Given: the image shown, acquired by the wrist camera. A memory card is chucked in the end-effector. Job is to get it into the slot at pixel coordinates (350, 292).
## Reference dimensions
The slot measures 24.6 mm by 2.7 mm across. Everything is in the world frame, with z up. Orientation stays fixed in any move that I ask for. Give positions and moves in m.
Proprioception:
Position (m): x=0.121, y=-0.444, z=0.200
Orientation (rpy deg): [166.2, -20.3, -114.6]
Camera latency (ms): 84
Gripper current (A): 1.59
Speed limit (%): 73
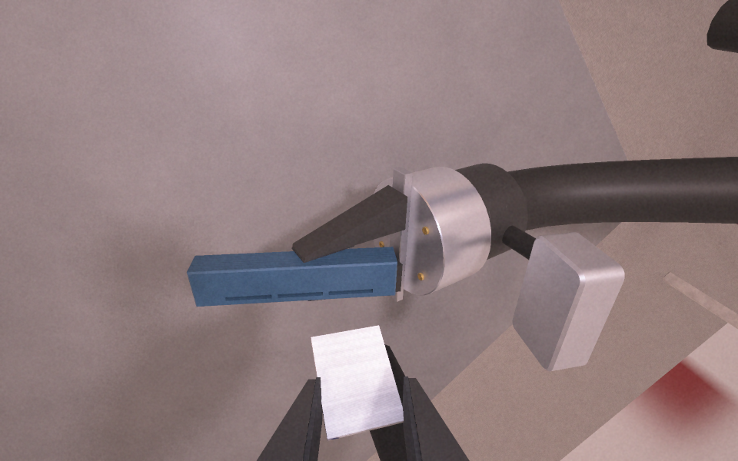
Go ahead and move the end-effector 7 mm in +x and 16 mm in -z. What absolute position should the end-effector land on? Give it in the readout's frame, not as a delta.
x=0.128, y=-0.444, z=0.184
